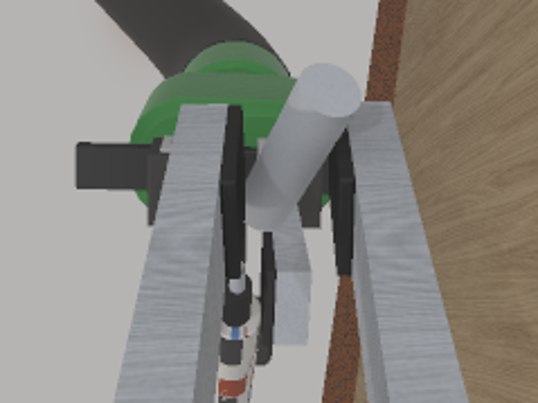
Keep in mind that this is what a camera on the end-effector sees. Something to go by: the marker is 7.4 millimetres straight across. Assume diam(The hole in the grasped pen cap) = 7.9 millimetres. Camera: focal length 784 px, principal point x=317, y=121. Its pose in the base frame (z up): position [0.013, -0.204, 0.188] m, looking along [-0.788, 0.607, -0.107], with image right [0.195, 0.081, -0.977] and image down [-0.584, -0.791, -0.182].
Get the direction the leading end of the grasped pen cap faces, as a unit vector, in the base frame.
[-0.99, 0.00, 0.13]
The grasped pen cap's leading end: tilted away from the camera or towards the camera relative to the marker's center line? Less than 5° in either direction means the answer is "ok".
ok
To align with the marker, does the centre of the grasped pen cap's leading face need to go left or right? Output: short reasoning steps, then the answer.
Leading end at x=262, y=207, marker at x=238, y=265
Gap along the axis ≈ 25.5 mm
Pushed straight on, it lands at x=255, y=264
Its miss has a component of 16.9 px right
Scale that way ≈ 4.81 px/mm
Offset = 16.9 / 4.81 = 3.5 mm
Answer: left
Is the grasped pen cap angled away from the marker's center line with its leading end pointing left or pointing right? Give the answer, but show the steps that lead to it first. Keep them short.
Leading end at x=262, y=207
30 mm back along its center line: x=315, y=115
If it were straight, that would be at x=272, y=115
The difference has a component of 42.6 px right
At about 6.59 px/mm, that's 42.6 / 6.59 = 6.5 mm
Its tail end leans asin(6.5 / 30) = 13° that way, so its leading end points left
Answer: left
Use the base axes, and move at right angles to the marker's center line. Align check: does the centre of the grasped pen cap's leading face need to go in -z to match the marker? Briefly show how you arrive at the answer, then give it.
Move right ≈ -3.5 mm, along [0.08, 0.05, -1.00]
Move away from the camera ≈ -0.4 mm, along [0.05, 1.00, 0.06]
z: -3.5 × -1.0 + -0.4 × 0.06 = 3.5 mm
Answer: no
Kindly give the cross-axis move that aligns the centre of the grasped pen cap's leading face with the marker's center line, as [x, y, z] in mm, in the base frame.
[-0.3, -0.6, 3.5]
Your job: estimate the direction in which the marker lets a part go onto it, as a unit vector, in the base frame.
[-1.00, 0.05, -0.08]
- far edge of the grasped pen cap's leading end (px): x=264, y=184
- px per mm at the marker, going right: 4.8
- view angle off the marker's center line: 24°
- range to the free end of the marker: 16.7 cm
